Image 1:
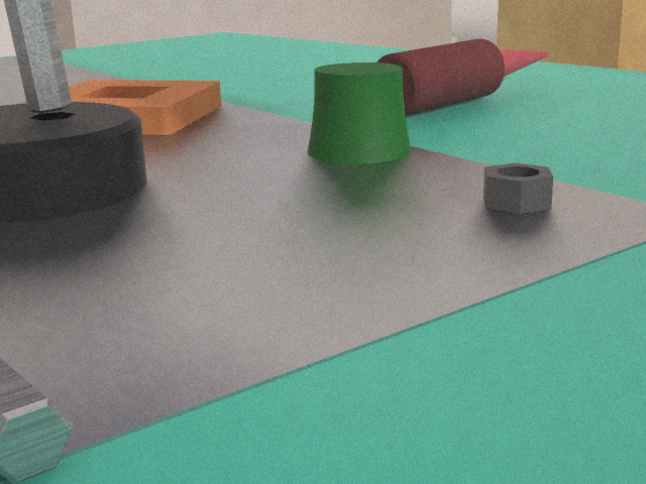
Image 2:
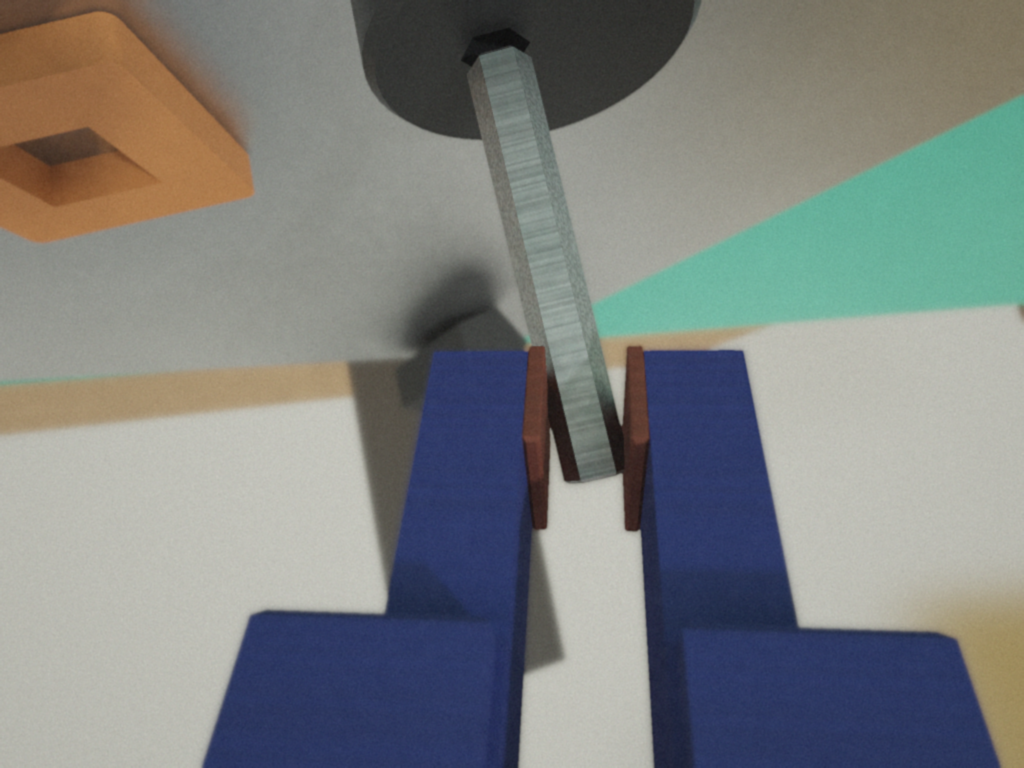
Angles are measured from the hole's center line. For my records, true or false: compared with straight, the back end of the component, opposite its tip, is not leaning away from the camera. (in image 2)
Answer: False
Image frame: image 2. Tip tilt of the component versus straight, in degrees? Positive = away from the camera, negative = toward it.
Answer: -5°
